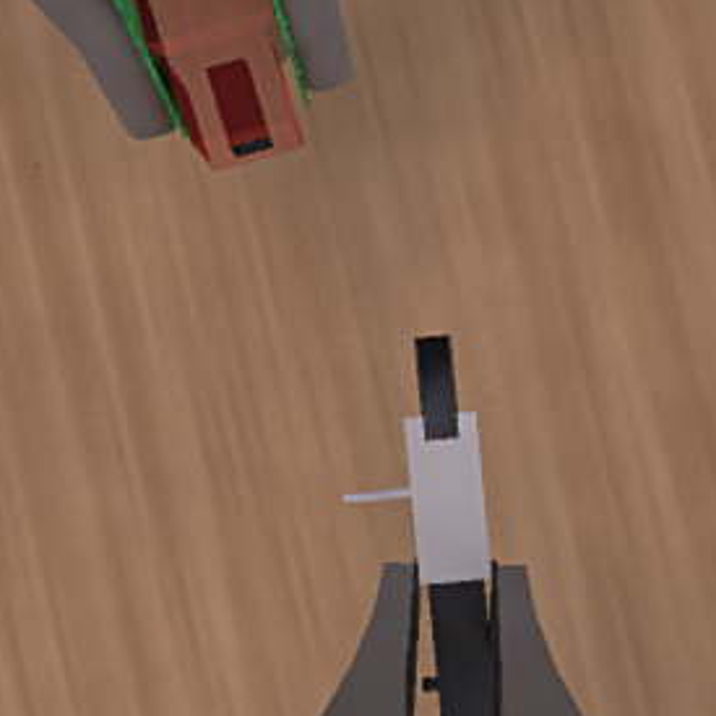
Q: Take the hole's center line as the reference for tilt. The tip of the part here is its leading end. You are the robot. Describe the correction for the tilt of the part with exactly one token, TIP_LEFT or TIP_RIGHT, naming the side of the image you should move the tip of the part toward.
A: TIP_LEFT
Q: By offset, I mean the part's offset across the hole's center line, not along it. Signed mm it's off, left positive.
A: -14.5 mm
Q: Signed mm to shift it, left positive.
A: 14.5 mm
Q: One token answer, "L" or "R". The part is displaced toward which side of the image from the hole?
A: R
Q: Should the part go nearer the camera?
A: No
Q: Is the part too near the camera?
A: Yes
